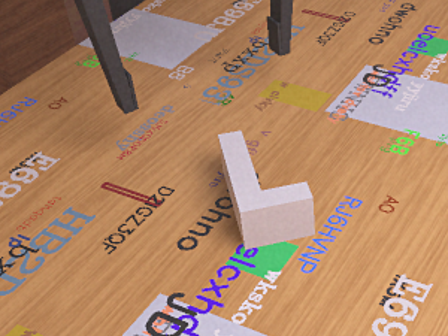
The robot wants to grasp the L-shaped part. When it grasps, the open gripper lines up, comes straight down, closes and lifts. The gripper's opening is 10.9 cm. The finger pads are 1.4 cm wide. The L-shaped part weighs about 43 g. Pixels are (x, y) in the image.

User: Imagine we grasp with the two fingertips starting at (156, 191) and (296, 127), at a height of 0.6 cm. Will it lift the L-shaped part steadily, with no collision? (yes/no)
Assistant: no
